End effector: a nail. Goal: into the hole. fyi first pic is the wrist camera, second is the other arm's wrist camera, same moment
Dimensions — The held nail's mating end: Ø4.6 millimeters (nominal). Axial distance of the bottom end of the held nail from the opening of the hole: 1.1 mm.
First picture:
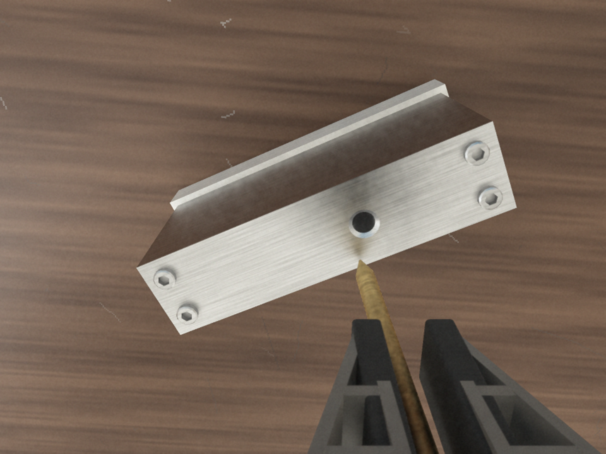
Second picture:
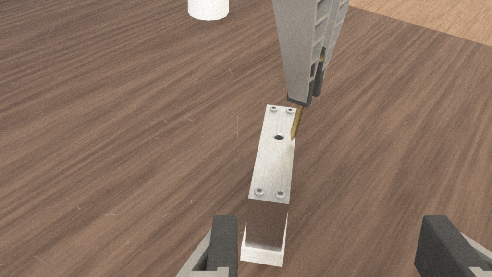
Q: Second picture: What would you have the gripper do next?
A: Tilt the nail's tail end 5° to the left, pivoting on its tip. Move the nail 9 mm to the left and 4 mm further from the camera. Then guide it straight in.
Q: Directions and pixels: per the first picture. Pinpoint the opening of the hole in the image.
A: [364, 224]
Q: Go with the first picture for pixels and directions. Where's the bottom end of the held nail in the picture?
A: [360, 260]
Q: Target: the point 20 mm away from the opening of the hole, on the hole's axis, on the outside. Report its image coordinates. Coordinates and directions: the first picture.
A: [375, 261]
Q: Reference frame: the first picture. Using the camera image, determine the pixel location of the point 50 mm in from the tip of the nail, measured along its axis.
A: [413, 424]
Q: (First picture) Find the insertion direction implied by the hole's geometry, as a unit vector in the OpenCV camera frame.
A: [0.00, -0.40, 0.92]
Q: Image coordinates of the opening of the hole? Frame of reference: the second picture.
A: [278, 136]
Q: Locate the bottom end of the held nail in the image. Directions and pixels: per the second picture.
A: [291, 141]
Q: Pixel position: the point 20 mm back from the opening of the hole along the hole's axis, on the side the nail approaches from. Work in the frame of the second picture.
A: [282, 112]
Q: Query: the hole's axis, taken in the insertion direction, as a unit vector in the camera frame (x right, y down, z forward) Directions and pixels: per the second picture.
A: [-0.05, 0.77, 0.63]
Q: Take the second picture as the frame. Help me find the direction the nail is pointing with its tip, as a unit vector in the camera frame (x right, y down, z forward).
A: [-0.14, 0.78, 0.61]
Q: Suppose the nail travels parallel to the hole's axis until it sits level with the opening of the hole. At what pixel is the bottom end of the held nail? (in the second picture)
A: [291, 142]
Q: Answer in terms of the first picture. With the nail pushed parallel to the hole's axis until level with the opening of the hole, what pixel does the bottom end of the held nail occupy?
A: [359, 258]
